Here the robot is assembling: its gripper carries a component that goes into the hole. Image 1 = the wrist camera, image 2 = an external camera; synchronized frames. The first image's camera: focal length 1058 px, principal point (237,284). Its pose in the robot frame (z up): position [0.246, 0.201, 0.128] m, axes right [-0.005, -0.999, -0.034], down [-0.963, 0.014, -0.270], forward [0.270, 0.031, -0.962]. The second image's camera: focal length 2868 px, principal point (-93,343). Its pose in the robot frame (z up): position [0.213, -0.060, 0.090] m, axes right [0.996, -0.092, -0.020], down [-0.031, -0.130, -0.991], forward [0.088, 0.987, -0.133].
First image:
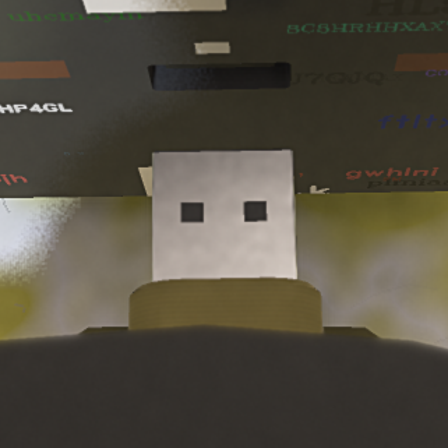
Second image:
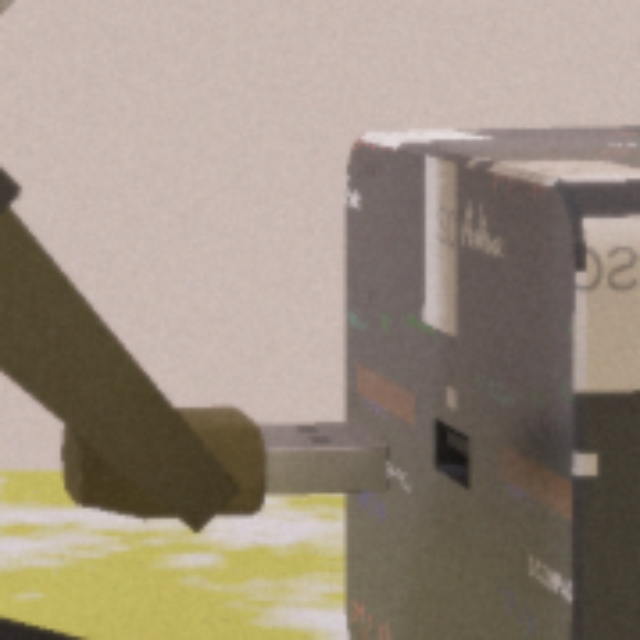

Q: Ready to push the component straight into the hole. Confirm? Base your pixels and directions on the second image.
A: Yes. It's lined up and straight, so guide it straight in.
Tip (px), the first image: (223,159)
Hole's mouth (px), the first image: (220,76)
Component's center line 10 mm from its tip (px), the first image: (224,269)
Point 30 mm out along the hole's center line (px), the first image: (220,412)
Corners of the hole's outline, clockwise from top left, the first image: (146,65), (291,62), (290,88), (152,90)
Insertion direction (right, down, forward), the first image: [0.00, -0.96, 0.27]
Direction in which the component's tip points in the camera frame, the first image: [-0.02, -0.96, 0.28]
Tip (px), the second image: (371,455)
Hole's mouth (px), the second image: (451,453)
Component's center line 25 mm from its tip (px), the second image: (113,464)
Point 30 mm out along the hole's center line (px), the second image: (142,464)
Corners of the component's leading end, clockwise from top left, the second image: (356,420), (389,445), (388,492), (355,466)
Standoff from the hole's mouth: 7.9 mm
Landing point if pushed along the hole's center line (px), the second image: (452,453)
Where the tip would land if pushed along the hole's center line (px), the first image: (222,76)
